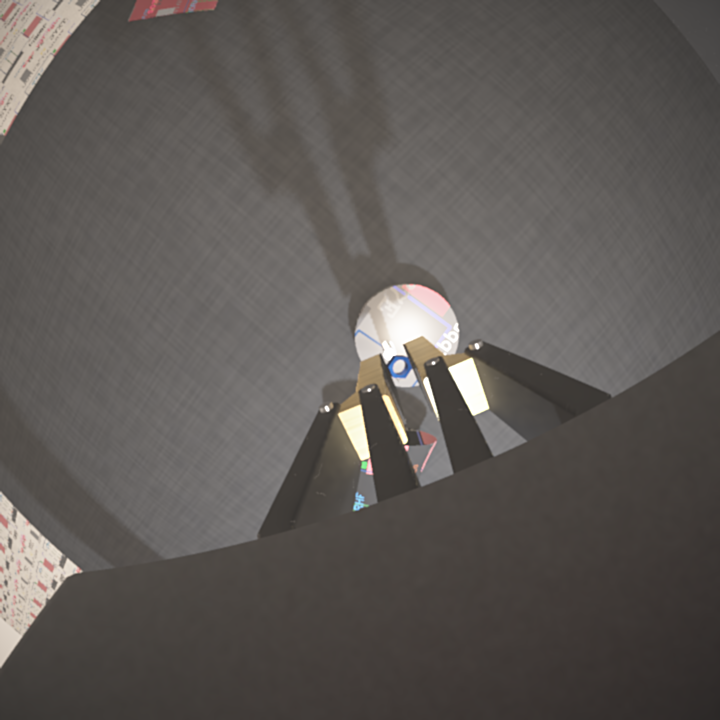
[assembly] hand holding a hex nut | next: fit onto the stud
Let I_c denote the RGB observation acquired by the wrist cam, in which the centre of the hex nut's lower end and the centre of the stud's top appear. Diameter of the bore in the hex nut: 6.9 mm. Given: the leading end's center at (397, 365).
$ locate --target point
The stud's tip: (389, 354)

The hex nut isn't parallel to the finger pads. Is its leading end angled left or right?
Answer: left

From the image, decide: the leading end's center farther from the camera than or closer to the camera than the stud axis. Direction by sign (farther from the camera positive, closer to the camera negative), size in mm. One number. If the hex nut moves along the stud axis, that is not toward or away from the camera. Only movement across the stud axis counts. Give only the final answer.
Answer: 4.3

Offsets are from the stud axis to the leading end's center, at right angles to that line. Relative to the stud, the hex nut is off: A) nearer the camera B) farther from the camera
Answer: B

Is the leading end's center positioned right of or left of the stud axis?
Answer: right
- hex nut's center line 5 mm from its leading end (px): (400, 367)
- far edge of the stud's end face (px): (391, 359)
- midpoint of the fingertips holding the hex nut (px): (399, 366)
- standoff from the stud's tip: 6.9 mm
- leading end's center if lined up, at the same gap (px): (391, 357)
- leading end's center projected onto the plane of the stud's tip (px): (396, 361)
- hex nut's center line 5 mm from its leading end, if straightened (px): (398, 368)
